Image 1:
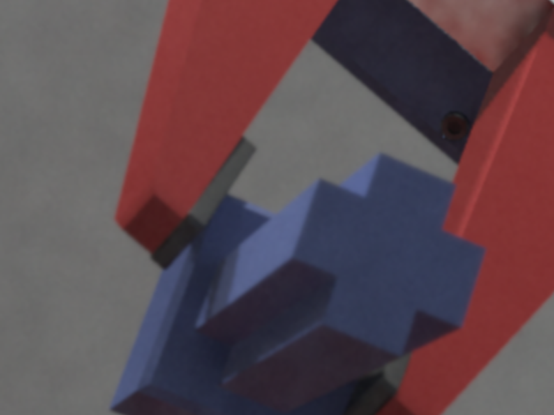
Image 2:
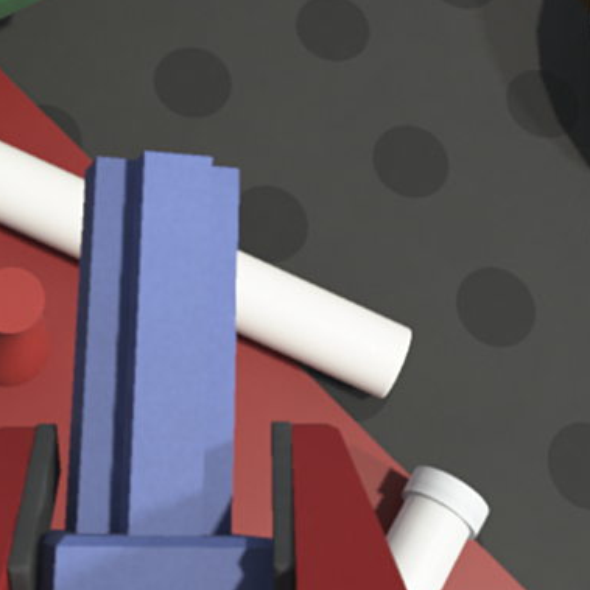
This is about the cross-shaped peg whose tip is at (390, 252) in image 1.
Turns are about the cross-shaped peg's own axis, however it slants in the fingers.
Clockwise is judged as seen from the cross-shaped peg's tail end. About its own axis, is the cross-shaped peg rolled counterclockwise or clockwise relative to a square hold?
Clockwise
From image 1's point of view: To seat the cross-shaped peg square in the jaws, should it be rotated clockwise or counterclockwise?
Clockwise
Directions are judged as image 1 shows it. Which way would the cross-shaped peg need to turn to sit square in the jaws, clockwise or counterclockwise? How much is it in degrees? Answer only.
18° clockwise
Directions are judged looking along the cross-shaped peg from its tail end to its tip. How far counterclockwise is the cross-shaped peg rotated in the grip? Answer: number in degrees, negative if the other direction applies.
-18
